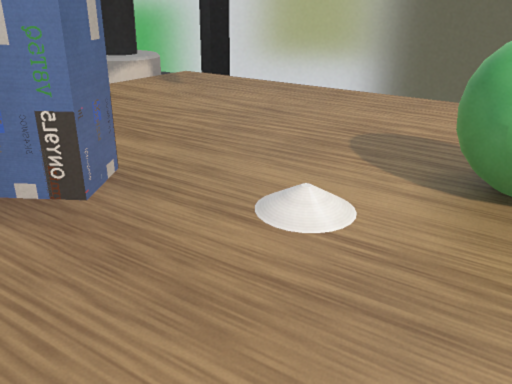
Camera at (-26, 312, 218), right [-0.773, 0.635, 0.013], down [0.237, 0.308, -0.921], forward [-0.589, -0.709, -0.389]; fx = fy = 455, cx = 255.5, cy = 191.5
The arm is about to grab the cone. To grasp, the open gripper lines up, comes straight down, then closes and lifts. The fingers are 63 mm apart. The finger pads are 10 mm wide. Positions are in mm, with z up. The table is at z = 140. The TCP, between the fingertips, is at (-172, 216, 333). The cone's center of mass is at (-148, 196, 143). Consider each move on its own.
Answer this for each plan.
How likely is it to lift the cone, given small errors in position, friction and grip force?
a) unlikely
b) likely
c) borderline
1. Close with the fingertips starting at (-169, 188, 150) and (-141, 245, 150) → a
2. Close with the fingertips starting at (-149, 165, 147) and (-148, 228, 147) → a
